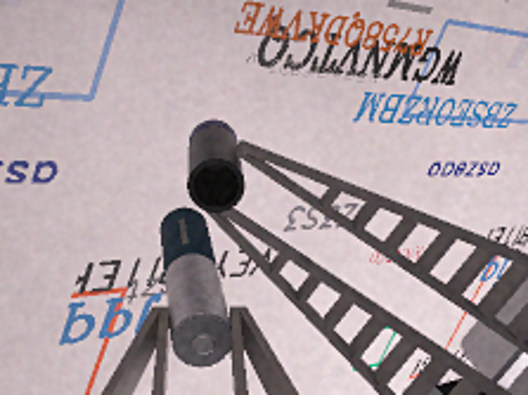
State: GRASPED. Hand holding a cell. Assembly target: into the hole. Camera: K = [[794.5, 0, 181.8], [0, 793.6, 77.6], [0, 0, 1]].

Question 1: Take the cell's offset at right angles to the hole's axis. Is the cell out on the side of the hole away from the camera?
Yes
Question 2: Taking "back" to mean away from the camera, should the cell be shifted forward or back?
forward
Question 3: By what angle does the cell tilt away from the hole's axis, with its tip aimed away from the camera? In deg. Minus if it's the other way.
-3
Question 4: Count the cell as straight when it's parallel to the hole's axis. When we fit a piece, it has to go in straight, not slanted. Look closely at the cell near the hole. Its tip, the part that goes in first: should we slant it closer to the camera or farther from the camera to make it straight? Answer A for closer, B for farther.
B
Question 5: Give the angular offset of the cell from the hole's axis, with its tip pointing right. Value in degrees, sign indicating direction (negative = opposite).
-5
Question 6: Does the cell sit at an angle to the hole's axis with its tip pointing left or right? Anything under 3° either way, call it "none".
Left
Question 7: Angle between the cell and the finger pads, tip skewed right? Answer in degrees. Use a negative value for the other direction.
-5
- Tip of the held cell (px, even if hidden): (183, 228)
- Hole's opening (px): (216, 185)
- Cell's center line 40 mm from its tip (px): (200, 328)
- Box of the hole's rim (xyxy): [193, 164, 238, 207]
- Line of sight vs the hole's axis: 20°
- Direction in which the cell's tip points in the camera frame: [-0.07, -0.25, 0.97]
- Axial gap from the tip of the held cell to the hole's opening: 23.0 mm
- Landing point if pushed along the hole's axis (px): (185, 192)
